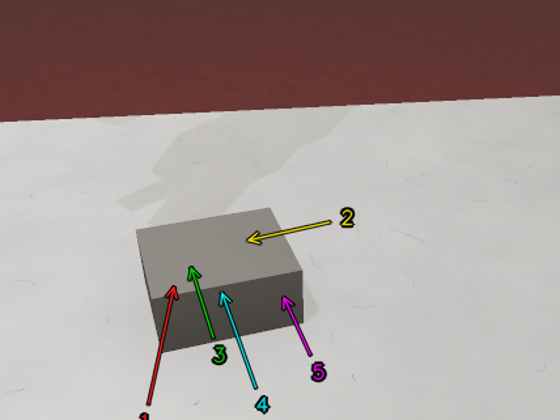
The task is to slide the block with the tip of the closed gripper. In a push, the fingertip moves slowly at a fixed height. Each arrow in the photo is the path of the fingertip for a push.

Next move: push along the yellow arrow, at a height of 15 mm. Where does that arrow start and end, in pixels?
From (329, 222) to (248, 240)

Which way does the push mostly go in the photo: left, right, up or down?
left

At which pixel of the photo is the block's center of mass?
(218, 276)

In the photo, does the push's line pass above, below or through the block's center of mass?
Above it

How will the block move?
It slides, and turns counterclockwise by about 15° (seen from above).
